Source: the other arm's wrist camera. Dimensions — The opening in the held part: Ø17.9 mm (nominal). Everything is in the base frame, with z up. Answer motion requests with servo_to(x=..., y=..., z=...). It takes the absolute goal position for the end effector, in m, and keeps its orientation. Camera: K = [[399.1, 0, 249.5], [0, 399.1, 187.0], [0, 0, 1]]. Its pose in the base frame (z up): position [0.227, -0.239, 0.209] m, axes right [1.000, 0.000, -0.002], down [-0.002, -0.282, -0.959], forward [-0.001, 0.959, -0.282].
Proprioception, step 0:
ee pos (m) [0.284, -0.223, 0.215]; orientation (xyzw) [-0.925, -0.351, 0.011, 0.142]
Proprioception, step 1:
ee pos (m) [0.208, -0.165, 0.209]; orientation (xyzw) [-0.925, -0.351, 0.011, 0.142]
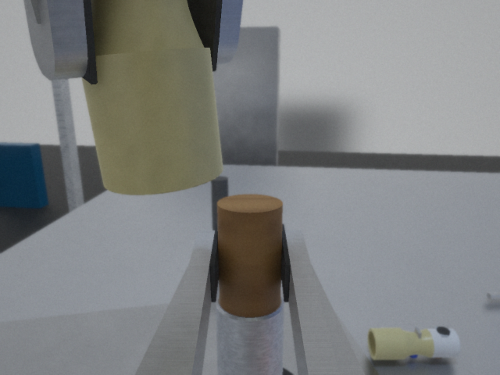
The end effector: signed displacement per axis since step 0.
[-0.076, 0.058, -0.006]
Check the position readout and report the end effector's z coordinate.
0.209 m
